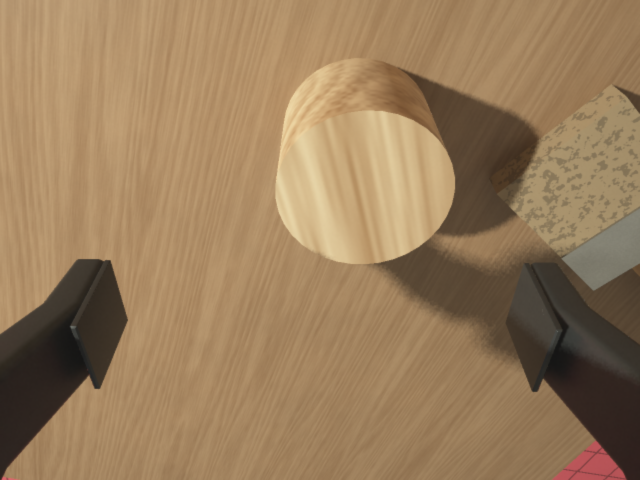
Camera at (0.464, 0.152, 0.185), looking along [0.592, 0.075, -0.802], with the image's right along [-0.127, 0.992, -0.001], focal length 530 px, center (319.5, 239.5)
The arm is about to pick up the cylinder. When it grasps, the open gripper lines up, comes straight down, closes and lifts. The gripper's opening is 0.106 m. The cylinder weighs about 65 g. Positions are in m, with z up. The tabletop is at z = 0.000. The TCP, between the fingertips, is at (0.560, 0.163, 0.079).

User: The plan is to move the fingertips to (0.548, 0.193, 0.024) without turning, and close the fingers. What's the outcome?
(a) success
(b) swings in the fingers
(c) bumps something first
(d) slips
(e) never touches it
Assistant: a
